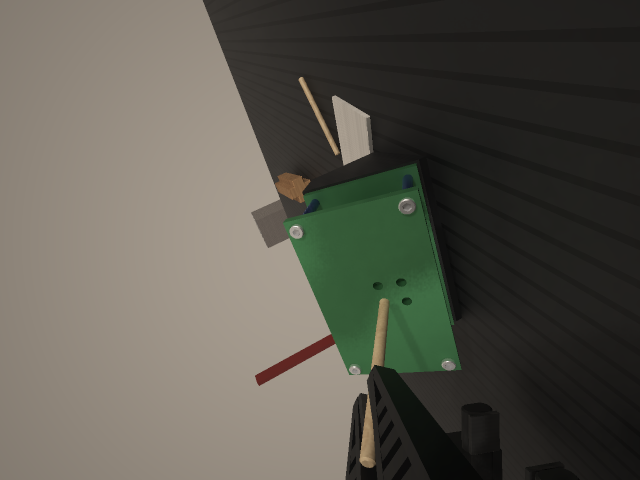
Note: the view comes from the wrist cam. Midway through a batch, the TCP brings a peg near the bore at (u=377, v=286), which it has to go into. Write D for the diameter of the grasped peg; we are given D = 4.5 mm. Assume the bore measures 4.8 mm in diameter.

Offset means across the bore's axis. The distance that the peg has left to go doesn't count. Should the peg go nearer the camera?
Yes
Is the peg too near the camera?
No
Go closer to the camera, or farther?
Closer.
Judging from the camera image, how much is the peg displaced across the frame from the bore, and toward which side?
4.0 mm toward the right
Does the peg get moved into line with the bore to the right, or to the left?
left
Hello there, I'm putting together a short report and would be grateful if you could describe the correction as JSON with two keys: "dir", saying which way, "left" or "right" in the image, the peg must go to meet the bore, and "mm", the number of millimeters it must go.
{"dir": "left", "mm": 4.0}
